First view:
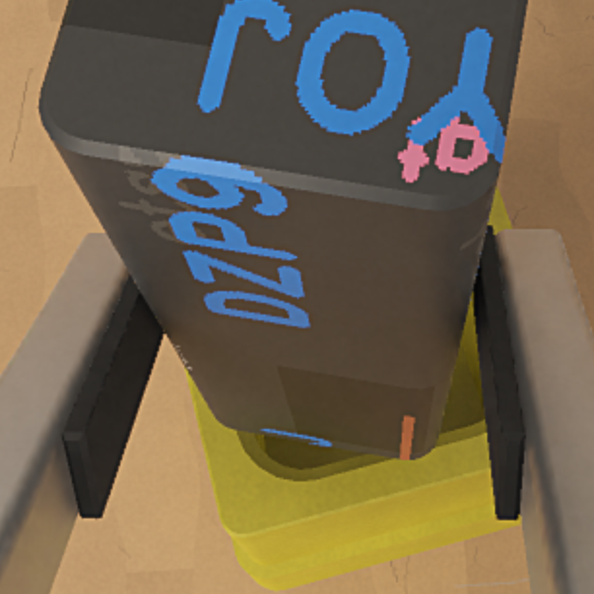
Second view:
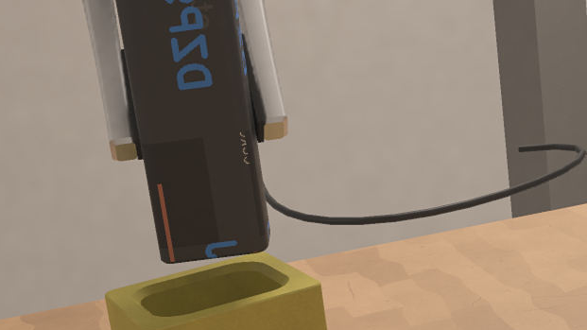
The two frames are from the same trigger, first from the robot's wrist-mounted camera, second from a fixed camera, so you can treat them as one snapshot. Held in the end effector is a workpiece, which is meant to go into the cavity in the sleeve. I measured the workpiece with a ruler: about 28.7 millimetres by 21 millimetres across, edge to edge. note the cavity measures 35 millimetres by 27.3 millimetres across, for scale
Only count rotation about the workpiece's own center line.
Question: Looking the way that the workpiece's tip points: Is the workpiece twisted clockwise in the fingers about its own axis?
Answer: yes
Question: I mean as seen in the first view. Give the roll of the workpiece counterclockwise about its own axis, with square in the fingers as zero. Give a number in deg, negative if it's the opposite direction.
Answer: -10
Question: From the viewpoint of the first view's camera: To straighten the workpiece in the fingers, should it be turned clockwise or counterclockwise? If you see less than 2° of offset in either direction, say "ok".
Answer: counterclockwise
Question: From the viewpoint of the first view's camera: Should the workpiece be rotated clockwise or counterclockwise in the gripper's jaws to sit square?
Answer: counterclockwise
